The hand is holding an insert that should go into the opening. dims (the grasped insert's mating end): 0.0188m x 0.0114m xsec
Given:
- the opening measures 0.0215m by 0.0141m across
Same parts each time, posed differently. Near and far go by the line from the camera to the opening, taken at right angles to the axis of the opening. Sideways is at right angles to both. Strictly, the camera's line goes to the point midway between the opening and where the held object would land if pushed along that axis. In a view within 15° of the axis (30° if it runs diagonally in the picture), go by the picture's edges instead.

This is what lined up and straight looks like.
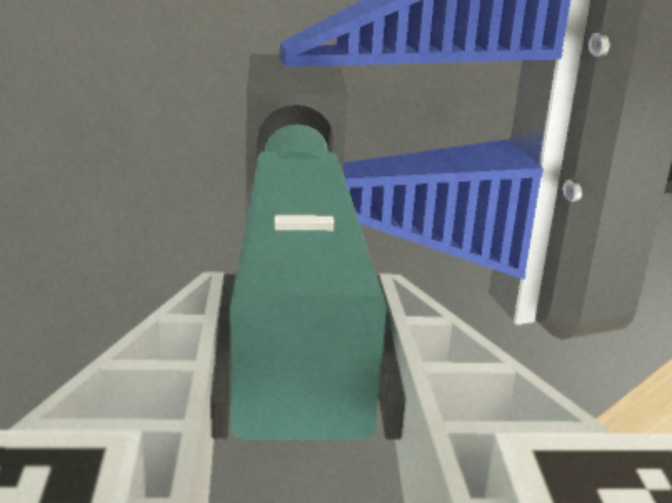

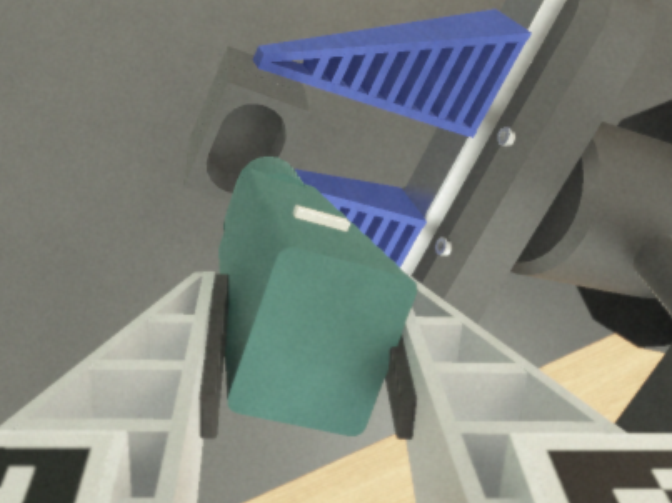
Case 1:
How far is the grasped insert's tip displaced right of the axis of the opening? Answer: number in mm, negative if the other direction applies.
2.0
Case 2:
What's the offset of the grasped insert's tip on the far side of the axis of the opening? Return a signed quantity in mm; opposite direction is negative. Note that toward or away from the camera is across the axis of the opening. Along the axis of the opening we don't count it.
-0.1
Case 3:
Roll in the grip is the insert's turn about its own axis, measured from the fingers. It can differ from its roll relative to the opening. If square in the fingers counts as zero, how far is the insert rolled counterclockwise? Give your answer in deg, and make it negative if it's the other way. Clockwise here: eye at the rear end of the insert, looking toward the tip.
-18
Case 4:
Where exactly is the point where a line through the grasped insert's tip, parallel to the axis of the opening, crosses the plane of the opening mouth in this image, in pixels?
(255, 148)
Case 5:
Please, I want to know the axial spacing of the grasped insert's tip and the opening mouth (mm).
23.6

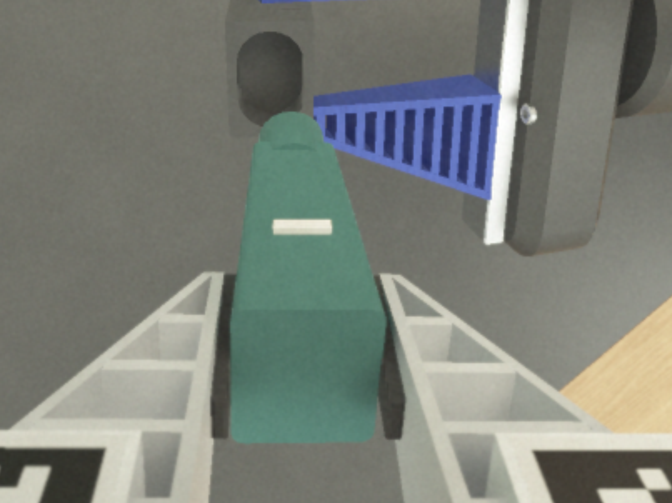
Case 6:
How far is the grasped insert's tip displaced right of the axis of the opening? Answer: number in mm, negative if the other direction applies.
3.7
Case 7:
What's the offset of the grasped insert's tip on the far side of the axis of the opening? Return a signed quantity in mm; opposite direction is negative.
4.6
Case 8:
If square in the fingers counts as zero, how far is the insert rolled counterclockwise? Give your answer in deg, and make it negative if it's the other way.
0
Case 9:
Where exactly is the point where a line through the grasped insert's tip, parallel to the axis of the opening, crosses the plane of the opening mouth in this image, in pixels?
(288, 101)
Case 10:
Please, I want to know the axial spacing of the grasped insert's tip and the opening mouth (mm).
28.1

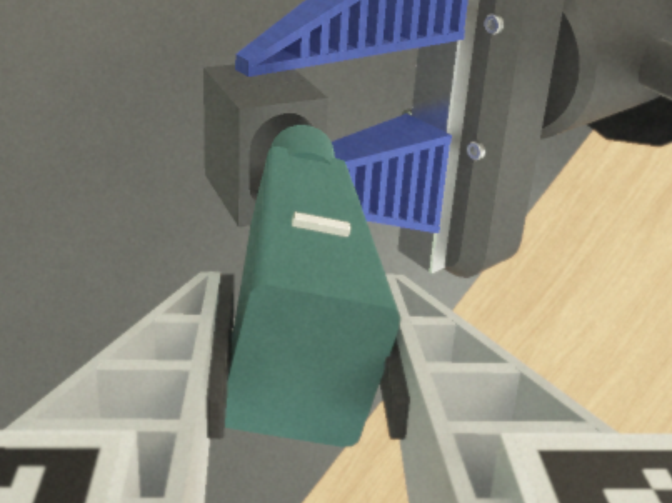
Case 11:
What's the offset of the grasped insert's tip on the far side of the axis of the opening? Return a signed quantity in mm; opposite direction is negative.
-5.1
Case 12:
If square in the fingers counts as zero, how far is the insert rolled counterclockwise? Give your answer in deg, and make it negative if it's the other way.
-12
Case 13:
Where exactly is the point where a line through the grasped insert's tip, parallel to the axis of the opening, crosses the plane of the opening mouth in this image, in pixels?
(273, 143)
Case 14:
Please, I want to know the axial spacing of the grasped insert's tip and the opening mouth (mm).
11.9

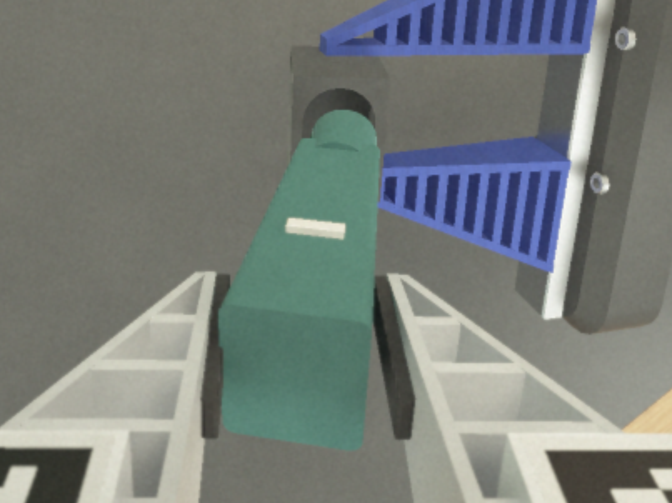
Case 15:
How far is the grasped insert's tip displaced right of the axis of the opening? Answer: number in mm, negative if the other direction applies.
0.5
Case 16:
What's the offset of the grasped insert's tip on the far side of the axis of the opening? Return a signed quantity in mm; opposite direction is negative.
-2.0
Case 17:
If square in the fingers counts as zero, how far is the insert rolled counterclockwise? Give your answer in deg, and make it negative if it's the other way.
1
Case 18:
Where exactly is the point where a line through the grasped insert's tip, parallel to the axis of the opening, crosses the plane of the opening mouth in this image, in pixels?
(338, 130)
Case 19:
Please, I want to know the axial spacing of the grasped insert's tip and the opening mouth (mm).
12.1

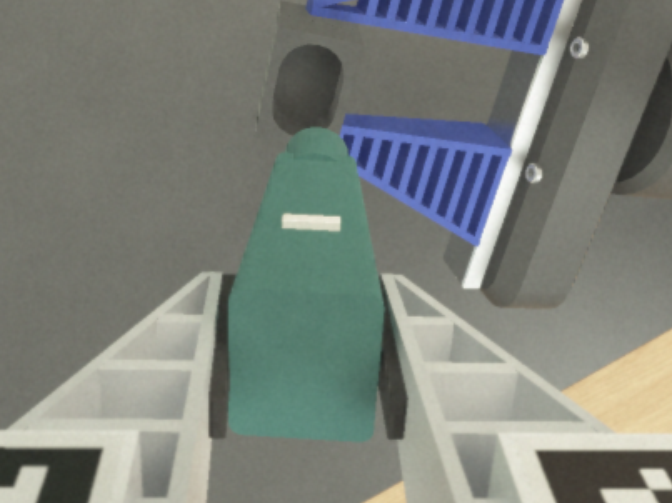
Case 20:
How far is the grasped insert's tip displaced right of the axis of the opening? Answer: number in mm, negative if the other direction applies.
1.1
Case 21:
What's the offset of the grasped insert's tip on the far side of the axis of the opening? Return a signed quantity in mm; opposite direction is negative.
4.8
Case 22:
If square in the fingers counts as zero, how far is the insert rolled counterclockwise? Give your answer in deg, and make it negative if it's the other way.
0
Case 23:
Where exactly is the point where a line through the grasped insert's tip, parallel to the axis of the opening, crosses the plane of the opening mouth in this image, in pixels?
(313, 112)
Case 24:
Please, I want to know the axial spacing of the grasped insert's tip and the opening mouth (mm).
30.0

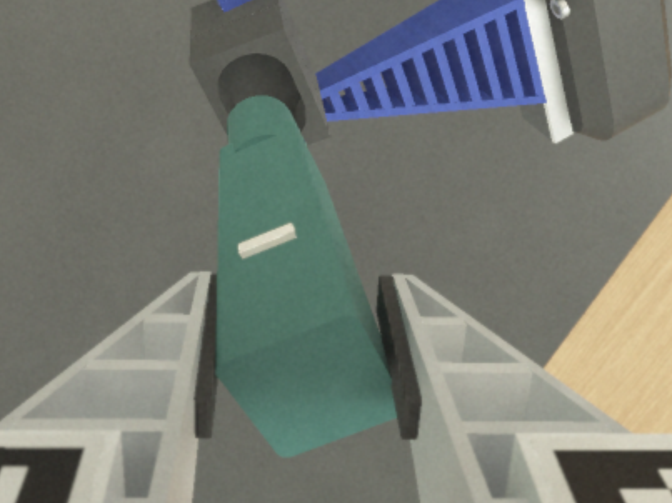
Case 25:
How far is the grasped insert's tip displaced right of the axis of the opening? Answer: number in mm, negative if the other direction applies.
0.1
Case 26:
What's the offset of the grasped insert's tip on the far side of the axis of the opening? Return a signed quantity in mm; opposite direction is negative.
0.1
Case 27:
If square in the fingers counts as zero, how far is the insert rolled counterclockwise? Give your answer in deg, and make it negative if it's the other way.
24
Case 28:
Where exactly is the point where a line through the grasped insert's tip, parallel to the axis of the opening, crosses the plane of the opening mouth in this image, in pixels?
(263, 102)
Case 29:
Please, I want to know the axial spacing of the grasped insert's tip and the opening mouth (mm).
11.2

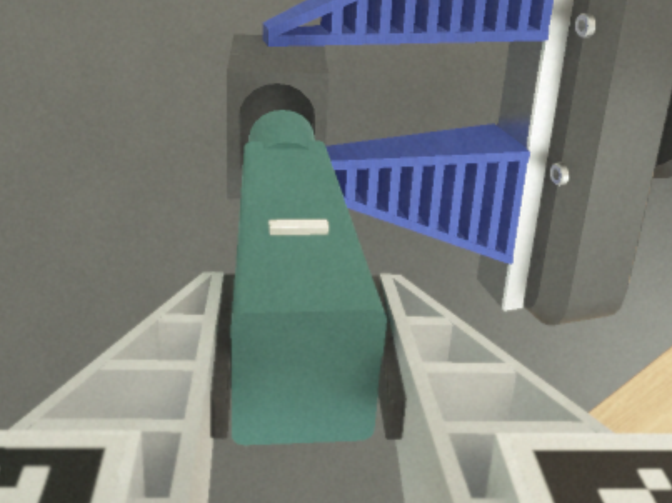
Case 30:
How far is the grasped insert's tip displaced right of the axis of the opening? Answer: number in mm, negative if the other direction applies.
0.8
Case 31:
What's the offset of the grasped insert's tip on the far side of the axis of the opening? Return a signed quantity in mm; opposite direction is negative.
0.9
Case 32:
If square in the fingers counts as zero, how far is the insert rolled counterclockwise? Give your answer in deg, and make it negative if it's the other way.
0
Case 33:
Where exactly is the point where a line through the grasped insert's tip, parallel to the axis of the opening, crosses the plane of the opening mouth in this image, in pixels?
(280, 142)
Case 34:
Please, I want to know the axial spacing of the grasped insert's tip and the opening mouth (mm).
5.3
